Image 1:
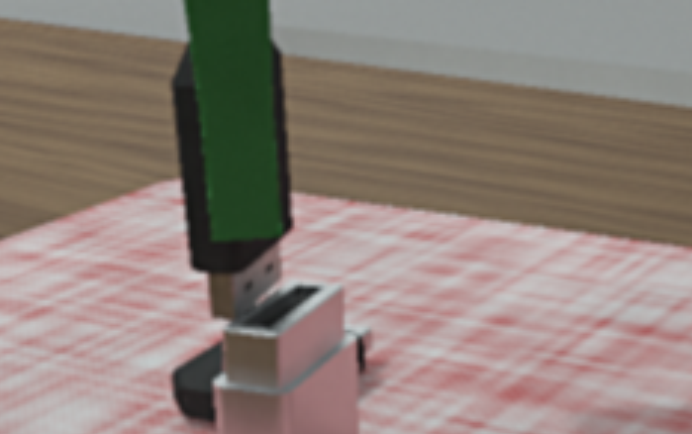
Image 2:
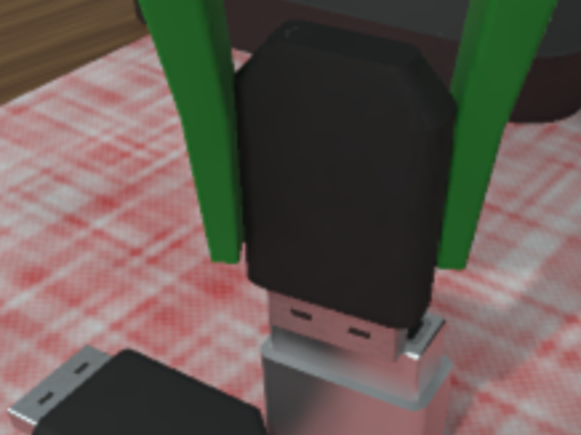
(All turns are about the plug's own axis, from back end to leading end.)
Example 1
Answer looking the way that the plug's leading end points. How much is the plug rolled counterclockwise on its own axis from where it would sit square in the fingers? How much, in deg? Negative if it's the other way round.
-23

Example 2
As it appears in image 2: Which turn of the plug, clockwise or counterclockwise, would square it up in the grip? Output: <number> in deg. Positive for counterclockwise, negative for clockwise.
+23

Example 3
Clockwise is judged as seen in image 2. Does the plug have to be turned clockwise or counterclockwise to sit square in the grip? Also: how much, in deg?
counterclockwise, 23°

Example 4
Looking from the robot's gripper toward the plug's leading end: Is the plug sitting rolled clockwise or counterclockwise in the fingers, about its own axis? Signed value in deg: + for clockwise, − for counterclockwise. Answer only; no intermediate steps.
+23
